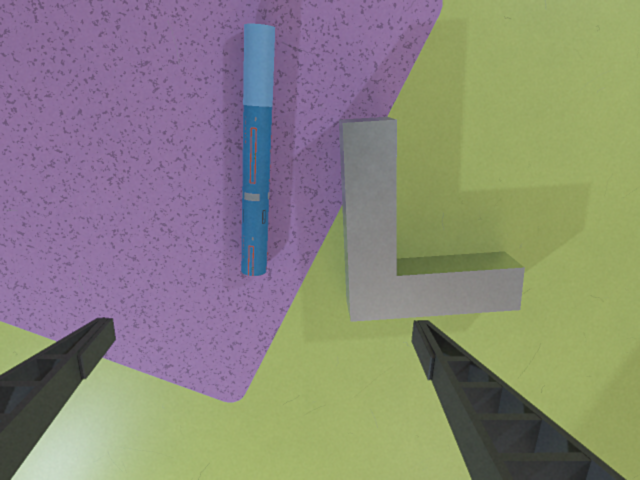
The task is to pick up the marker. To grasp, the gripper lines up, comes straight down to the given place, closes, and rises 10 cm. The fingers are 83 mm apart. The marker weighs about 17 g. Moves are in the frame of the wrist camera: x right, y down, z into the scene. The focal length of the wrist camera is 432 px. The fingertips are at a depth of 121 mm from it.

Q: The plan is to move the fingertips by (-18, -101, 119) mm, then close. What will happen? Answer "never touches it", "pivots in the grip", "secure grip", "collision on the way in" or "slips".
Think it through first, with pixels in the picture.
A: Open fingertips: (185, 100) and (335, 104)
Their height above the table: 8 mm
Way in: clear.
The fingers overlap it by 9 mm from their tips.
Width at the pads: 16 mm
Once gripped, the pads press on it head-on.
Weight: about 17 g
Center of mass: (256, 159), 30 mm horizontally from the middle of where it's gripped
The pads can hold that.
Answer: secure grip
